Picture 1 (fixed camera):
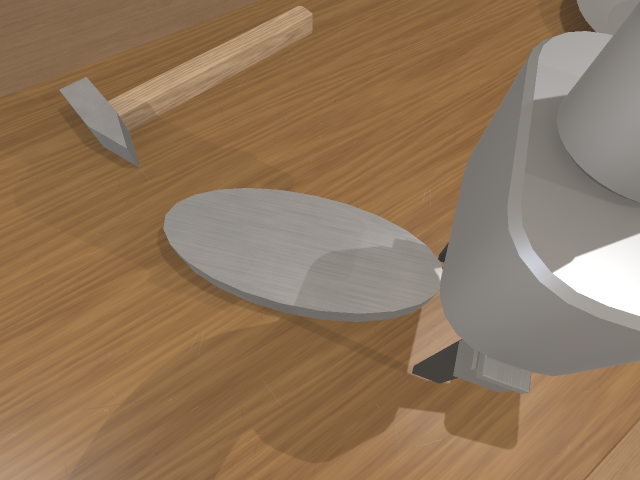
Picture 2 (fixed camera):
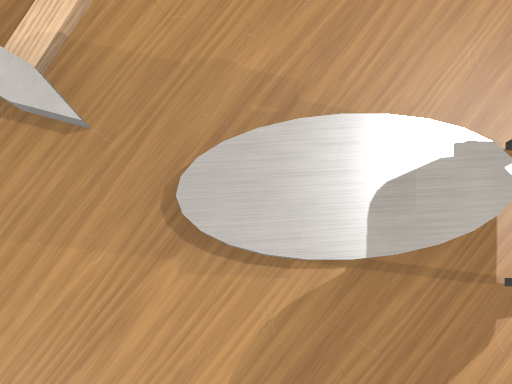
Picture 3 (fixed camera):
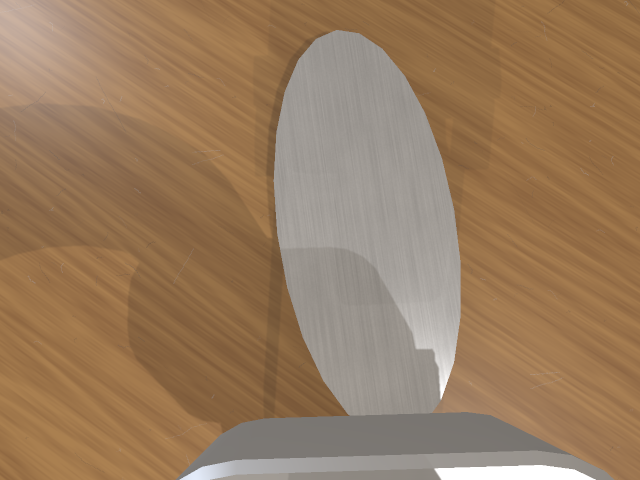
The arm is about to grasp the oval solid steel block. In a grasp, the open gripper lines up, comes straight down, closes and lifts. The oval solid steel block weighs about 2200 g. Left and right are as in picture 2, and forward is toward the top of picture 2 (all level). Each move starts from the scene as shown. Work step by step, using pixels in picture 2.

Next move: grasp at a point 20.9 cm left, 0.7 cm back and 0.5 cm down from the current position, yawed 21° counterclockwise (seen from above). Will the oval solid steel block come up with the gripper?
Open fingertips: (147, 166) and (186, 287)
Their height above the table: 0.6 cm
Way in: clear.
Between the pads: nothing. They close 0.3 cm to the side of it.
Answer: No

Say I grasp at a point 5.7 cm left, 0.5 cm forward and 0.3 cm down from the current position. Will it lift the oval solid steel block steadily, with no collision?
Open fingertips: (419, 270) and (422, 144)
Their height above the table: 0.8 cm
Way in: a finger hits the oval solid steel block at (441, 133).
Answer: No
